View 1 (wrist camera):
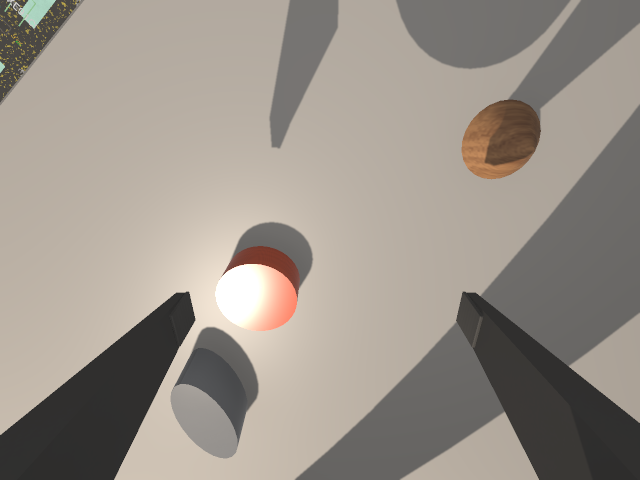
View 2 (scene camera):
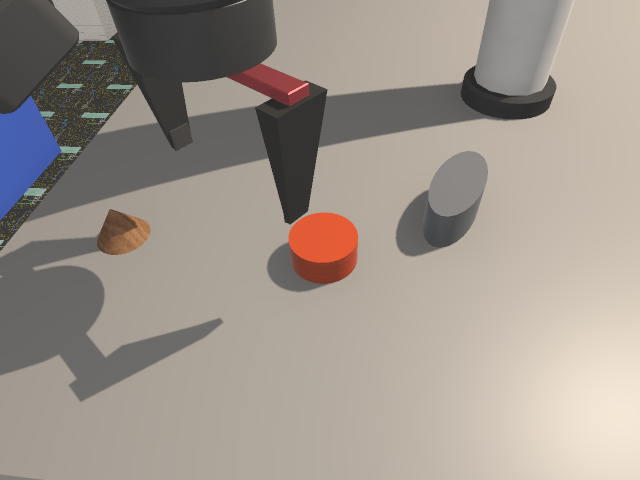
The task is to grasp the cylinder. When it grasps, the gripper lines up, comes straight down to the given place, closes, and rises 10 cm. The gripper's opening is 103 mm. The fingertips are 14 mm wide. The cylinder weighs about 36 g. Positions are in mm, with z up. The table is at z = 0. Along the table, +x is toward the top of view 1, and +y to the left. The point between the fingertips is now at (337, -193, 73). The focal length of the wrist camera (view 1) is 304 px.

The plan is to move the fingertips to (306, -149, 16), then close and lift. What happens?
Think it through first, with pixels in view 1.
Open fingertips: (164, 288) and (335, 288)
Their height above the table: 16 mm
Way in: clear.
The fingers overlap it by 6 mm from their tips.
Width at the pads: 47 mm
Once gripped, the pads press on it head-on.
Weight: about 36 g
Center of mass: (260, 288), 4 mm horizontally from the middle of where it's gripped
The pads can hold that.
Answer: It's held firmly, and lifts cleanly.

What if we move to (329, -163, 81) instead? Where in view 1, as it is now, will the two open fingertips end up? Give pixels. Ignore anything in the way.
(108, 335) and (381, 335)

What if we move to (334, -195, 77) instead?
(194, 318) and (466, 319)

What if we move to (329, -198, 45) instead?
(227, 283) and (441, 283)

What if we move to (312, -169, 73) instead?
(146, 353) and (389, 354)
